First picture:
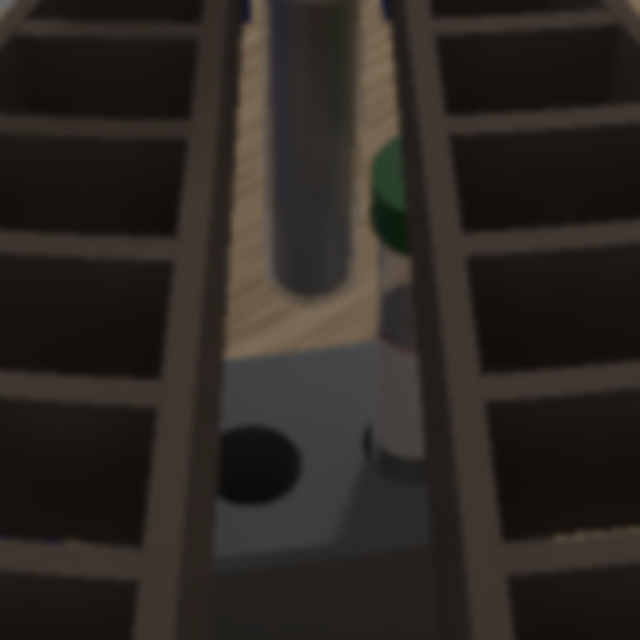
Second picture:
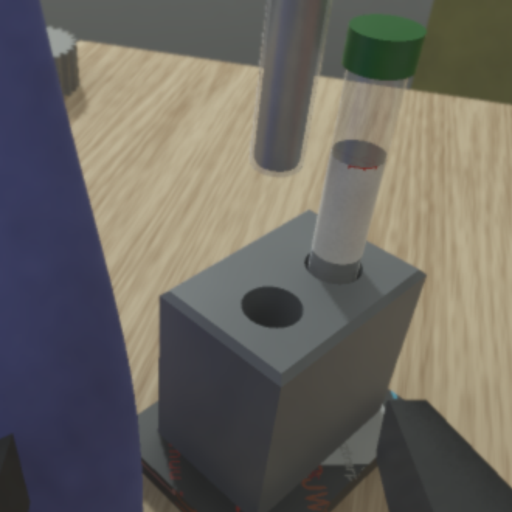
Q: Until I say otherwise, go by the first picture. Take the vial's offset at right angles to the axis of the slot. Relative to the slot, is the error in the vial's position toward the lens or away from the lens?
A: Away from the lens
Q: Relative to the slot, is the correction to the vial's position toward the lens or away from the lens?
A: Toward the lens
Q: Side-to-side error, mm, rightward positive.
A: 9 mm
